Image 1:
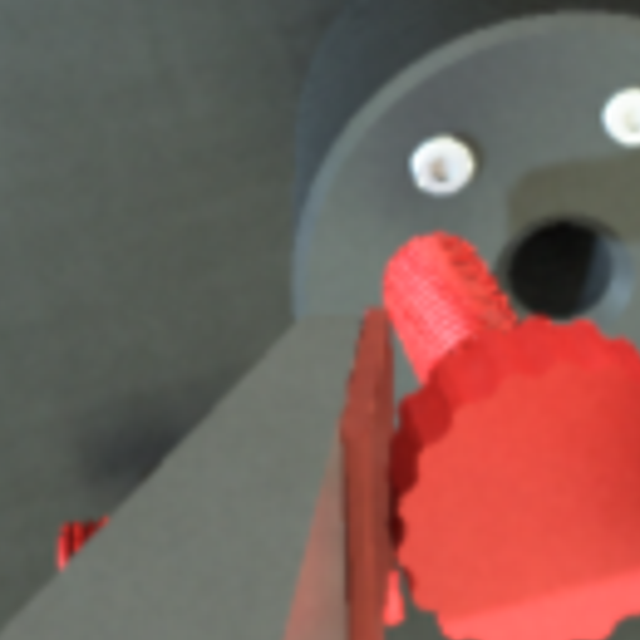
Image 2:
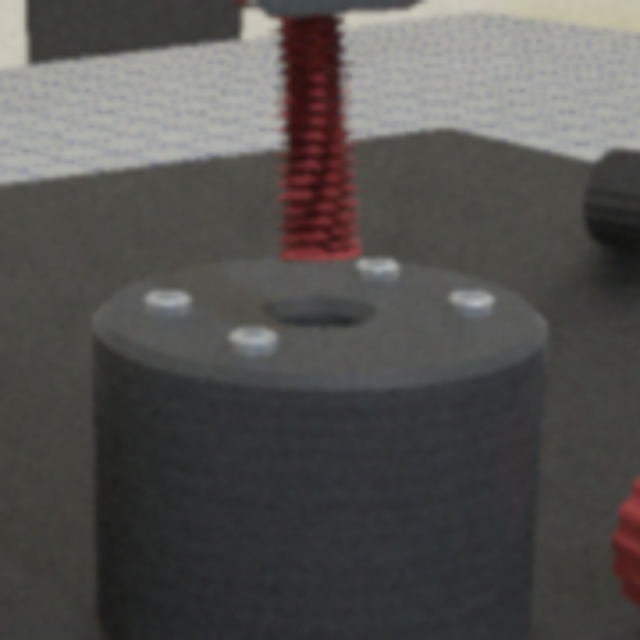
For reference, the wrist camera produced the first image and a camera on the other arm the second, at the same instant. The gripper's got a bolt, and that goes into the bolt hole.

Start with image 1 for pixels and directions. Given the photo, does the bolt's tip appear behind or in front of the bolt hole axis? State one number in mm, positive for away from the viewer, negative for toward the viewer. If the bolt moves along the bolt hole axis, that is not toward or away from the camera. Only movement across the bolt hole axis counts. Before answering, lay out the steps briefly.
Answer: Image 1: leading end at x=432, y=280, bolt hole at x=563, y=279
Image 2: leading end at x=320, y=257, bolt hole at x=319, y=311
Let g be the gap along the axis, d the offset away from image 1's camera, and s the offset to the right in image 1
s ≈ -10.1 mm
In image 1 it looks -3.0 mm out along the axis: 0.46 g + 0.89 d + 0.07 s = -3.0
In image 2 it looks 5.1 mm out along the axis: 0.96 g + 0.15 d + 0.22 s = 5.1
Solving: g = 8.7 mm, d = -7.1 mm
Final answer: -7.1
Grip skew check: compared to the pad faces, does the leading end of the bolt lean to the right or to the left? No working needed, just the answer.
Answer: Left
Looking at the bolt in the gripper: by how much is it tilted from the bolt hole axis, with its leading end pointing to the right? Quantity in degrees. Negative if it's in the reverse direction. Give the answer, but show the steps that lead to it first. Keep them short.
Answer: Leading end at x=432, y=280
30 mm back along its center line: x=547, y=495
If it were straight, that would be at x=467, y=506
The difference has a component of 80.4 px to the right
At about 16.88 px/mm, that's 80.4 / 16.88 = 4.8 mm
Its rear end leans asin(4.8 / 30) = 9° that way, so its leading end points to the left
Final answer: -9
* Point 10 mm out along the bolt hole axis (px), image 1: x=582, y=337
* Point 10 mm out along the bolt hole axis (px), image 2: x=321, y=214
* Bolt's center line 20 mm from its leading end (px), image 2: x=310, y=40
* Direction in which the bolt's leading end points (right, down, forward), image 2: [0.06, 0.98, 0.17]
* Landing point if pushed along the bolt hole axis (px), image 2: x=318, y=346
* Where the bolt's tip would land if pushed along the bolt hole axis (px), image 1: x=425, y=232
